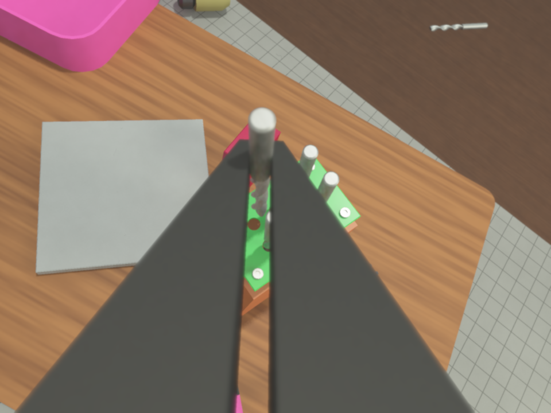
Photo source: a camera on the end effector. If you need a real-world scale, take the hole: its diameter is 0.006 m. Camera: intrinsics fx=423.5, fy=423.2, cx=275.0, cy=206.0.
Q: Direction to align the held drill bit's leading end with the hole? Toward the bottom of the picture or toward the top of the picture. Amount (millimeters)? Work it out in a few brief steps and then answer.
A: Leading end at (259, 210), hole at (253, 224)
Gap along the axis ≈ 42.4 mm
Pushed straight in, it lands at (258, 234)
Its miss has a component of 10.3 px toward the bottom of the picture
Scale that way ≈ 2.15 px/mm
Offset = 10.3 / 2.15 = 4.8 mm
=> Up, 4.8 mm

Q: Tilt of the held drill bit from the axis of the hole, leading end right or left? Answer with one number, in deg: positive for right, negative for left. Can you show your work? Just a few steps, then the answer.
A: Leading end at (259, 210)
50 mm back along its center line: (260, 156)
If it were straight, that would be at (260, 156)
The difference has a component of 0.0 px right
At about 4.12 px/mm, that's 0.0 / 4.12 = 0.0 mm
Its tail end leans asin(0.0 / 50) = 0° that way
=> 0

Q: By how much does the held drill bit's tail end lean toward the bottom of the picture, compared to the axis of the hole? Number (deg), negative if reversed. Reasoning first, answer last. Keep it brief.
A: Leading end at (259, 210)
50 mm back along its center line: (260, 156)
If it were straight, that would be at (260, 156)
The difference has a component of 0.0 px toward the bottom of the picture
At about 3.84 px/mm, that's 0.0 / 3.84 = 0.0 mm
Its tail end leans asin(0.0 / 50) = 0° that way
=> 0
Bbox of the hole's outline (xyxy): [247, 217, 260, 230]
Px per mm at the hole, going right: 2.2
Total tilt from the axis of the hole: 0°
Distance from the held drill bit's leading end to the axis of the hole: 5.2 mm
